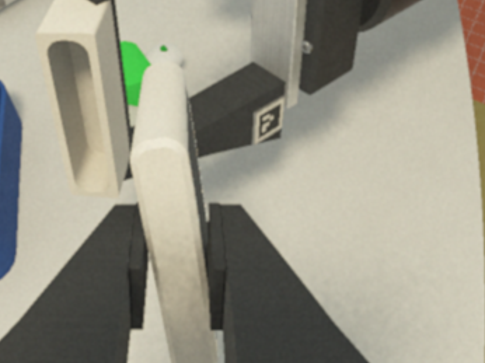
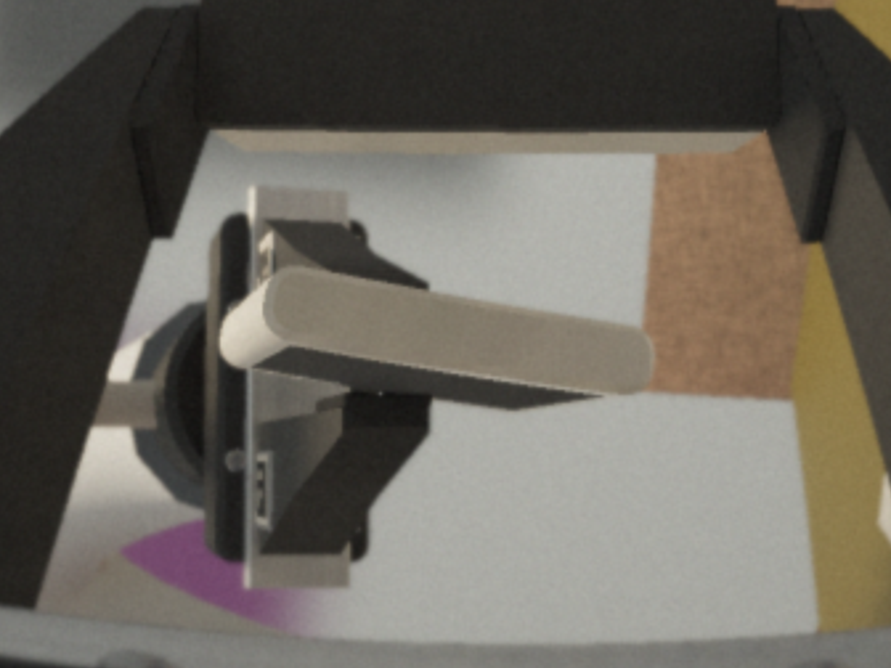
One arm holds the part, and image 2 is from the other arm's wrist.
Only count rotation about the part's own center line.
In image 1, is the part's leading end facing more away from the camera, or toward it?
away
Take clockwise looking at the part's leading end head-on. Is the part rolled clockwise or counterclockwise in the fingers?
clockwise
